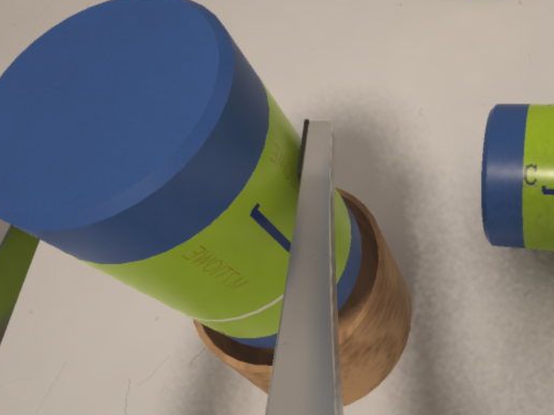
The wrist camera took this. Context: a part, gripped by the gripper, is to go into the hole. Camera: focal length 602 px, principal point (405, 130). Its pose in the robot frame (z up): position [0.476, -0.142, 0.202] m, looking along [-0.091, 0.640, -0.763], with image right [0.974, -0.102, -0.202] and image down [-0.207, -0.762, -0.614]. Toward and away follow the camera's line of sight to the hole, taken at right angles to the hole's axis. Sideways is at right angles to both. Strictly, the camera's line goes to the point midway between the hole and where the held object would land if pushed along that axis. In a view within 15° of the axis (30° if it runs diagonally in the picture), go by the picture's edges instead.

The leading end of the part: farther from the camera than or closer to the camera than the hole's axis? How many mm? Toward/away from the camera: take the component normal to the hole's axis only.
closer, 3.2 mm
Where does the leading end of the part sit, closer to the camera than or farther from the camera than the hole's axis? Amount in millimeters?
closer, 3.2 mm
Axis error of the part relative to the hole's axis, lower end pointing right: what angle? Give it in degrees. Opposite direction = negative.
4
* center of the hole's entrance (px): (286, 268)
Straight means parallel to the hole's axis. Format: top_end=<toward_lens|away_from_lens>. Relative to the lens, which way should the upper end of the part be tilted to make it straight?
top_end=away_from_lens
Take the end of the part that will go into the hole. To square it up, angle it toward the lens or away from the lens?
Toward the lens
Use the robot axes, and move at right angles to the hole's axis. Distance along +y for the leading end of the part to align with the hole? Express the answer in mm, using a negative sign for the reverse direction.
2.5
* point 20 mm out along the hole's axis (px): (263, 239)
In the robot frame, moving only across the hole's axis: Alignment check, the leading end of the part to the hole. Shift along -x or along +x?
-x
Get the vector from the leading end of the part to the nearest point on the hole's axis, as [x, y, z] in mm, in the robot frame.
[-2.1, 2.5, 0.0]
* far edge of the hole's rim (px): (241, 212)
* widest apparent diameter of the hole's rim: 199 px
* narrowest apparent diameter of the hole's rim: 158 px
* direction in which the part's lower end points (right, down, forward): [0.20, 0.52, 0.83]
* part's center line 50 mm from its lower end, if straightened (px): (211, 173)
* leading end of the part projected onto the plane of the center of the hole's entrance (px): (292, 273)
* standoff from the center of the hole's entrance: 9.2 mm
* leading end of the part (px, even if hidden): (282, 261)
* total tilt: 7 deg
